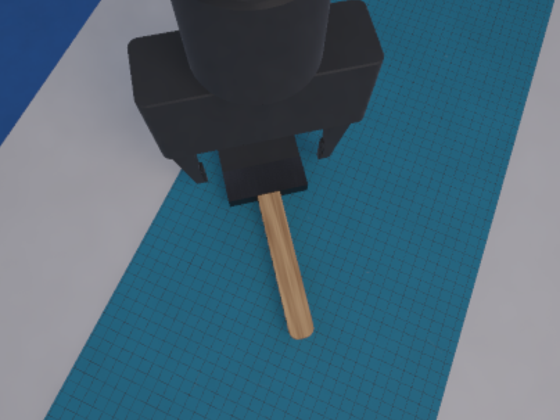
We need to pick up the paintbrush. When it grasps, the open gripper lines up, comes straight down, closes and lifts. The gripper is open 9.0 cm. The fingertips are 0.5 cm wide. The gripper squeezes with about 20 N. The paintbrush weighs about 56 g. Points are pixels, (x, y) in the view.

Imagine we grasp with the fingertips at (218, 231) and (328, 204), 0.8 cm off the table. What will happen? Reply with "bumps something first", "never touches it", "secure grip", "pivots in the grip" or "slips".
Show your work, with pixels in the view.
Way in: clear.
The fingers overlap it by 0.4 cm from their tips.
Width at the pads: 1.7 cm
Once gripped, the pads press on it head-on.
Weight: about 56 g
Center of mass: (267, 191), 2.3 cm horizontally from the middle of where it's gripped
The pads can hold that.
Answer: secure grip
